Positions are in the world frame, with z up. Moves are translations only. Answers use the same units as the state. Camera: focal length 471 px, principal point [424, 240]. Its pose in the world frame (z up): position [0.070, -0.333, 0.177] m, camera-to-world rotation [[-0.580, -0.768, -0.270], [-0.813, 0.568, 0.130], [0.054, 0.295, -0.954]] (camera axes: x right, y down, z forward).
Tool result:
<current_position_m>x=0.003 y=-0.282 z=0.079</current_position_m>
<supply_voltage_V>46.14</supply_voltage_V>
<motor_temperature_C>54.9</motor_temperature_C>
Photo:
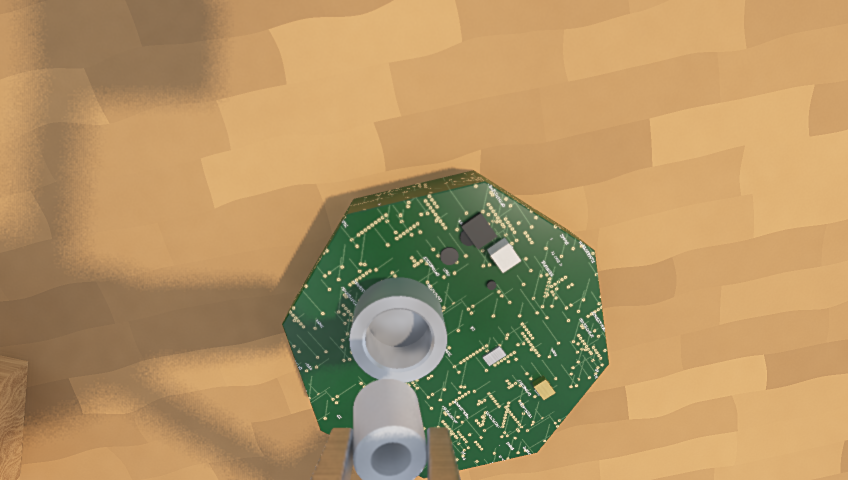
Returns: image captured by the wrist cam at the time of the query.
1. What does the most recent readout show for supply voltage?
46.14 V
